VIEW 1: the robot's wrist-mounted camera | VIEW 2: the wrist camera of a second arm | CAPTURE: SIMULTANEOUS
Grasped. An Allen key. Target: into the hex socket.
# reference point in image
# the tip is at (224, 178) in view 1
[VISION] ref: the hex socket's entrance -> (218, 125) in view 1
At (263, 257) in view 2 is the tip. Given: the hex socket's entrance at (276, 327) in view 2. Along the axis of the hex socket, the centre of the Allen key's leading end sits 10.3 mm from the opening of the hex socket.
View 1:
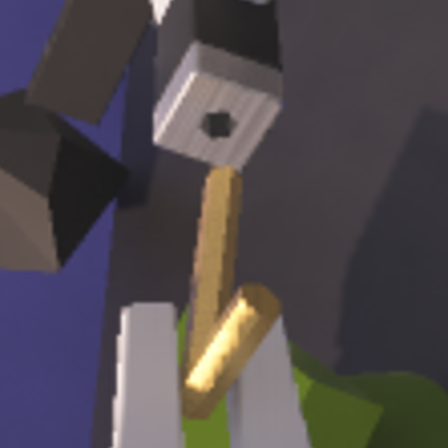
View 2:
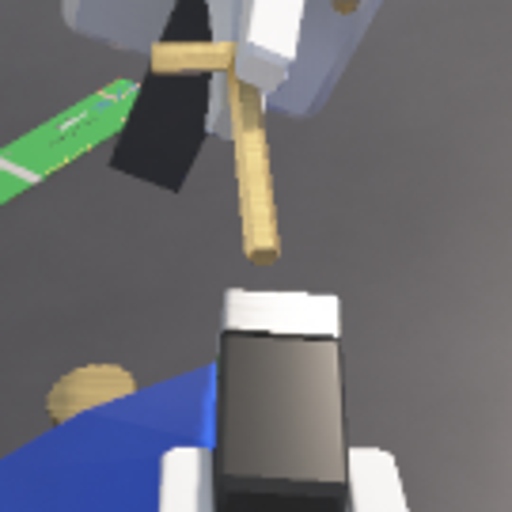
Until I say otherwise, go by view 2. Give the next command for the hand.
Tilt the Allen key's tail end 5 degrees right and 9 degrees to the far side, pivoting on its tip. Move the Allen key 1 mm right. Then push it straight in.
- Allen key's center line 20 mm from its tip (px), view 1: (210, 298)
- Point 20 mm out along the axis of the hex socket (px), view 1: (221, 253)
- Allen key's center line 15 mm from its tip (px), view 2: (251, 157)
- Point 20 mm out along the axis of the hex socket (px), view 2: (275, 201)
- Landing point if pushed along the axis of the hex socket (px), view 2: (263, 326)
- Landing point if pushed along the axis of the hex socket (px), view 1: (222, 116)
